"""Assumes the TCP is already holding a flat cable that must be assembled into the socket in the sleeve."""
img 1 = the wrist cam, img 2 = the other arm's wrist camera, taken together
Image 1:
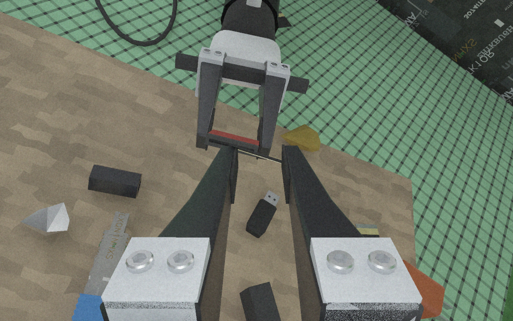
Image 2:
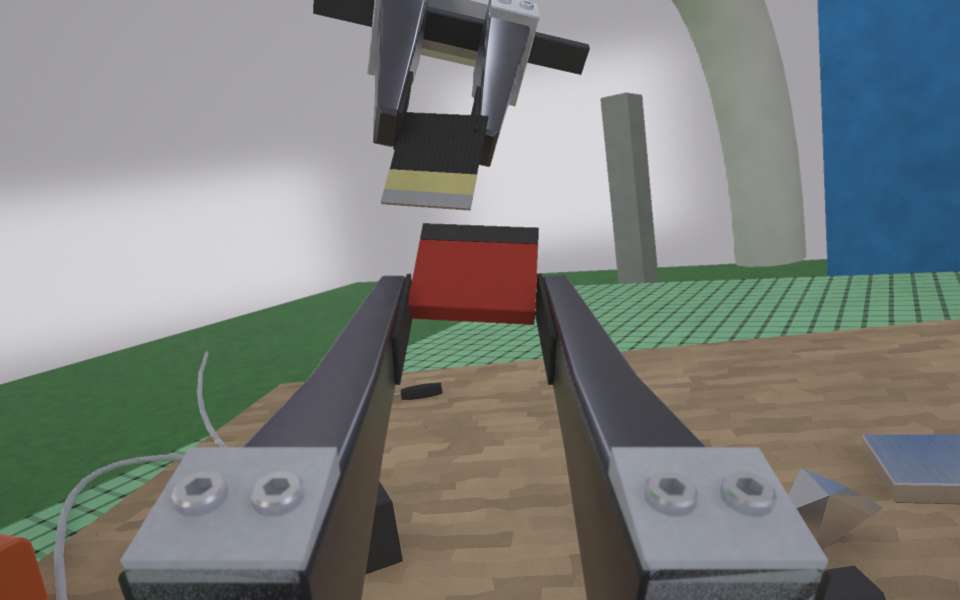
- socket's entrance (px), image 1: [231, 145]
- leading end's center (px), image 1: [258, 155]
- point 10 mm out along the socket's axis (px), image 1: [229, 148]
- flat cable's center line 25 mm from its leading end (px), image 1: [256, 153]
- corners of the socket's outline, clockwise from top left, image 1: [209, 138], [253, 149], [253, 152], [208, 141]
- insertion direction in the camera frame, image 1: [0.03, -0.20, 0.98]
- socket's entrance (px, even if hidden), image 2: [481, 232]
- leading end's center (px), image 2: [425, 206]
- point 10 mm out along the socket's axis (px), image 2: [484, 202]
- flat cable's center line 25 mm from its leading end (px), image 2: [443, 125]
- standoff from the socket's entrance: 8.2 mm
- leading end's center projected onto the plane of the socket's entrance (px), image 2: [420, 231]
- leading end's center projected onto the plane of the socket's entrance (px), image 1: [259, 153]
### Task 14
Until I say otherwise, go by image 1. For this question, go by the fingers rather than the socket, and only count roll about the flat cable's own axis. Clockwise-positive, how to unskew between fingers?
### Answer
-18°
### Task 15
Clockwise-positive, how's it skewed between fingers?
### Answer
+18°
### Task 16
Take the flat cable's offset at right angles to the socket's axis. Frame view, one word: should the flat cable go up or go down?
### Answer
up
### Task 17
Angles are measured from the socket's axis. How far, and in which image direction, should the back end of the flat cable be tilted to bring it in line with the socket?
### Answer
2° to the right
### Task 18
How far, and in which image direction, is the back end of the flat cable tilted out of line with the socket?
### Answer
2° to the left
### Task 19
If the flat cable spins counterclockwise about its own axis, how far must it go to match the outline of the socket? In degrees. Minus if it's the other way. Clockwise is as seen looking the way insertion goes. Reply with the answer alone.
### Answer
3
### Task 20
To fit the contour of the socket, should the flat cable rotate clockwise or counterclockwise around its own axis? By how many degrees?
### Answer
counterclockwise, 3°
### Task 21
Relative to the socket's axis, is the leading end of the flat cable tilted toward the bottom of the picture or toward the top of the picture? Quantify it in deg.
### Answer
down, 13°
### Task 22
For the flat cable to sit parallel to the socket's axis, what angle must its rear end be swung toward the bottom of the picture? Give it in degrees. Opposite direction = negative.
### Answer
13
